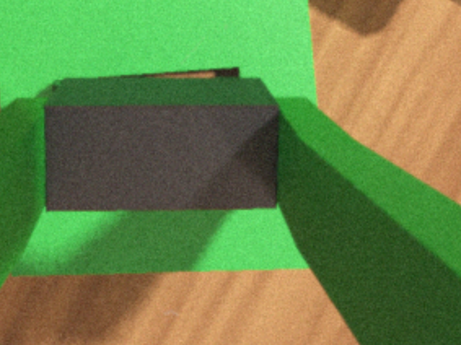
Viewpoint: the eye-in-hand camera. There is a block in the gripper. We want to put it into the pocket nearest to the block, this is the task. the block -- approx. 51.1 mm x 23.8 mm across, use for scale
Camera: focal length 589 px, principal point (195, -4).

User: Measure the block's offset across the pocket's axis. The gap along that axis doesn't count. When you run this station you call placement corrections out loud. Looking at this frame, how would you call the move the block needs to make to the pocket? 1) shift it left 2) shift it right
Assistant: 1

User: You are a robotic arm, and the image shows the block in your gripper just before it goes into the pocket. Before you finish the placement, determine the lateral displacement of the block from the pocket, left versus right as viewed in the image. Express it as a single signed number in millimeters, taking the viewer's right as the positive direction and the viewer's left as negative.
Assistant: +6 mm

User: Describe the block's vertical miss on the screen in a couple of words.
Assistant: Too far up

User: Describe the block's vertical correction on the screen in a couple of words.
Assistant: Move it down

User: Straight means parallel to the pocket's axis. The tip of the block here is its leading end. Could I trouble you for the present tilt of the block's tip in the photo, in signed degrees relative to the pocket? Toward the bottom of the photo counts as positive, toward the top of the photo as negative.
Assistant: -7°

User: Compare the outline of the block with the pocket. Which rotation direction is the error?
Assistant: Clockwise

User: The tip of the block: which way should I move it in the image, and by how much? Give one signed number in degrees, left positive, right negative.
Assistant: -11°
